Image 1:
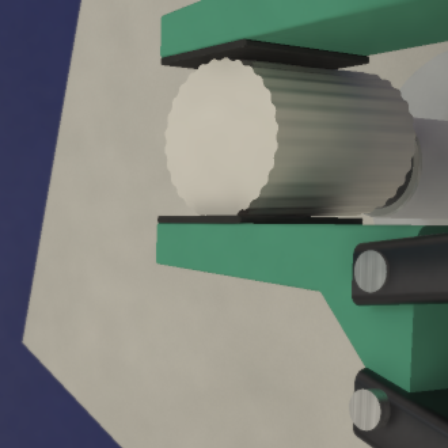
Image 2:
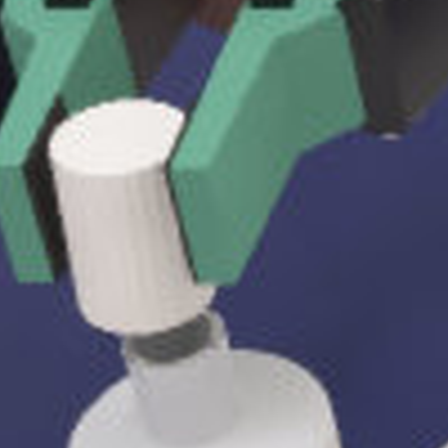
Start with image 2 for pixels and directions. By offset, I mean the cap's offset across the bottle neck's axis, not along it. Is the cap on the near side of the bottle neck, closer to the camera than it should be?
No

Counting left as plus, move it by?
-2.1 mm

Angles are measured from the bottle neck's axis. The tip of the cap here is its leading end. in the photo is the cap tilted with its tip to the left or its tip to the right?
left

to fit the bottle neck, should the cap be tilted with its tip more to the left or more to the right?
right

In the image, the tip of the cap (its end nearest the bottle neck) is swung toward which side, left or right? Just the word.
left

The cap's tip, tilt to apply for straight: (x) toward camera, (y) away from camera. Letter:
y
